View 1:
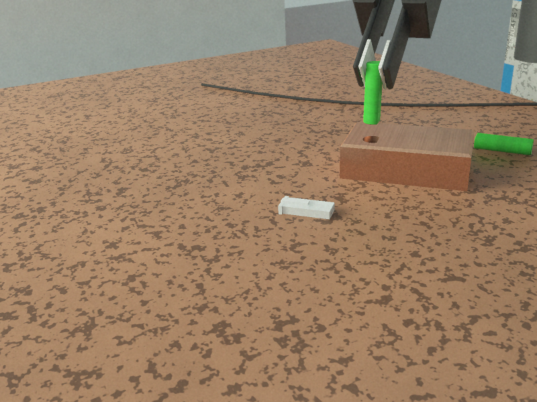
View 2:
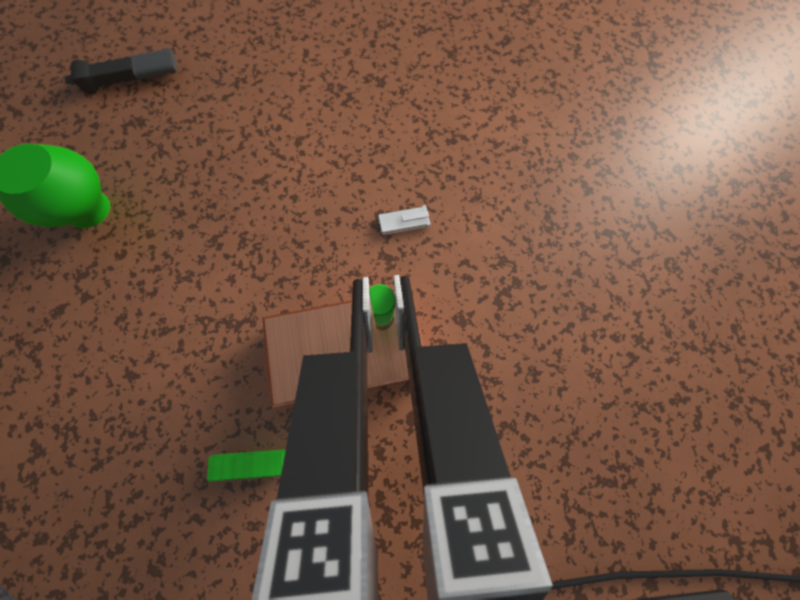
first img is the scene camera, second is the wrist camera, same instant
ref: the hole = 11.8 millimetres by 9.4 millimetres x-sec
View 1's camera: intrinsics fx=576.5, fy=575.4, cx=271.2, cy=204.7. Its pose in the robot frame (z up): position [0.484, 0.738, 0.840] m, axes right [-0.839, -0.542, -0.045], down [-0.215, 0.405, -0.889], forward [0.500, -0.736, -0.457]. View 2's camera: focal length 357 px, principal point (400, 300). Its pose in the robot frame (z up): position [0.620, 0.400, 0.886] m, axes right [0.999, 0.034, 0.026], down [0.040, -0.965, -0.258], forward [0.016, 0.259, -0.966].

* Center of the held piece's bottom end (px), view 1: (373, 122)
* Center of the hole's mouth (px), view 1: (372, 139)
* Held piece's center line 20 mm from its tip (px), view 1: (375, 88)
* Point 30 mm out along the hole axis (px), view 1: (374, 90)
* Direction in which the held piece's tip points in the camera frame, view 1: [0.01, 0.92, 0.39]
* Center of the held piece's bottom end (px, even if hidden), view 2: (381, 313)
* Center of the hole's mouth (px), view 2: (381, 318)
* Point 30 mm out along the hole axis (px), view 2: (379, 303)
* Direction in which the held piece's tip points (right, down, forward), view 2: [-0.04, 0.18, 0.98]
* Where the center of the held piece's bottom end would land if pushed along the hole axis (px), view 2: (381, 318)
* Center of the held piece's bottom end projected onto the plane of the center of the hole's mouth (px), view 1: (372, 139)
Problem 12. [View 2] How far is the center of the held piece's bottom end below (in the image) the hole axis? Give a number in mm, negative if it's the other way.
-0.1
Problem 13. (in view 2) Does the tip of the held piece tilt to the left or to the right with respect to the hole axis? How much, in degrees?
0.6° left
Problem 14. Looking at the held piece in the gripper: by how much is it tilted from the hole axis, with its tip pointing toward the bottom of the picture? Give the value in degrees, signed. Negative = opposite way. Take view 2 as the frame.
-4.6
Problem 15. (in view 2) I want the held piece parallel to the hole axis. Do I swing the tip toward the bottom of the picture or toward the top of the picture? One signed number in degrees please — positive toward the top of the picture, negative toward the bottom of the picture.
-4.6
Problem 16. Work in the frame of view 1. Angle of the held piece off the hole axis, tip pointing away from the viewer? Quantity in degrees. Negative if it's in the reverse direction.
-4.5
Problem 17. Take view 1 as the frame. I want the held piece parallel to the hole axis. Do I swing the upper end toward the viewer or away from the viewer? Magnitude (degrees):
4.5° toward
